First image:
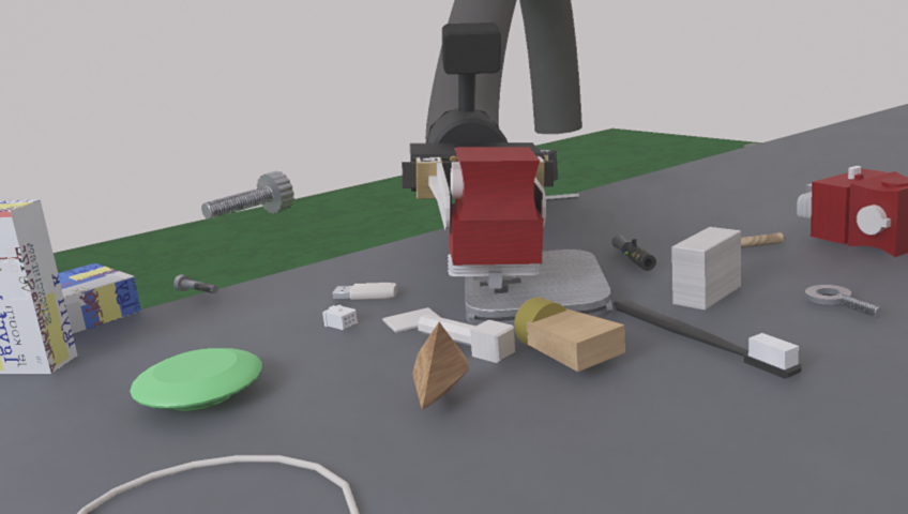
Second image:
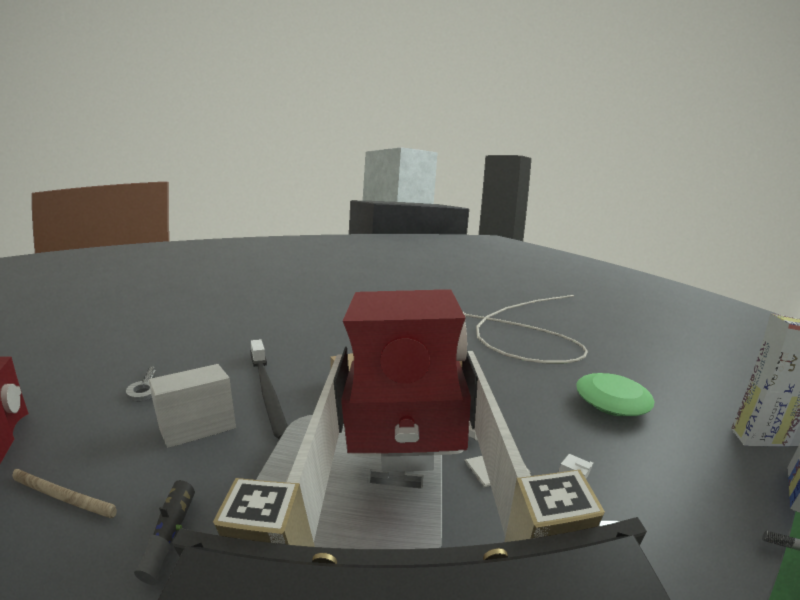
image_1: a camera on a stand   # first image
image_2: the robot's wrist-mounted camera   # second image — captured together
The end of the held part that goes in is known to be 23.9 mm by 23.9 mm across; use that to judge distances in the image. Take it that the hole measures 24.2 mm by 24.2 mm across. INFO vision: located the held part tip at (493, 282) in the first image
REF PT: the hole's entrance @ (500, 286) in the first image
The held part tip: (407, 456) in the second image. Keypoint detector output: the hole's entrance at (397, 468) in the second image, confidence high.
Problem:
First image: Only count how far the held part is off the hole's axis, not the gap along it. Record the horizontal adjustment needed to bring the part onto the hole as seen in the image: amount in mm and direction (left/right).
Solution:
4 mm right
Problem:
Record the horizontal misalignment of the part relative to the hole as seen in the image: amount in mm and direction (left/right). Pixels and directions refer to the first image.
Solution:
4 mm left
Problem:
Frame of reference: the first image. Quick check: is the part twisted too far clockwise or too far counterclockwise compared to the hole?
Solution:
counterclockwise
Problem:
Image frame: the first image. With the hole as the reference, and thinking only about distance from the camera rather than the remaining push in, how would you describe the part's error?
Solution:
Closer to the camera than the target
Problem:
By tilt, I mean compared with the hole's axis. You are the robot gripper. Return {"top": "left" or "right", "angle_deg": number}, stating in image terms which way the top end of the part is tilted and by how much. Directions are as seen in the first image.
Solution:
{"top": "right", "angle_deg": 6}
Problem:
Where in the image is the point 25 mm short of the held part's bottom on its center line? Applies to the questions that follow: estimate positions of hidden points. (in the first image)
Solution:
(494, 242)
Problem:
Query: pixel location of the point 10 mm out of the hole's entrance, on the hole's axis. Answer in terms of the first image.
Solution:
(499, 270)
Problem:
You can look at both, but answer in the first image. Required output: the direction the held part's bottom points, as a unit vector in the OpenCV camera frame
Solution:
[-0.01, 0.96, 0.30]
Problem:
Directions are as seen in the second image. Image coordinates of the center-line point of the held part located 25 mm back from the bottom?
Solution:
(406, 414)
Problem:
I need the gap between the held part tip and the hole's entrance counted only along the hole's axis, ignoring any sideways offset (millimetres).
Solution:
4
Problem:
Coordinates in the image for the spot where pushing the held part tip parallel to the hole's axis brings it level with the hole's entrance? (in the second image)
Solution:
(406, 463)
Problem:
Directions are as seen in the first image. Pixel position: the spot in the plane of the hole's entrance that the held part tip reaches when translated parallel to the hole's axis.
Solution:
(493, 289)
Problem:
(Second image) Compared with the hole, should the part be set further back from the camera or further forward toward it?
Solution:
Further forward
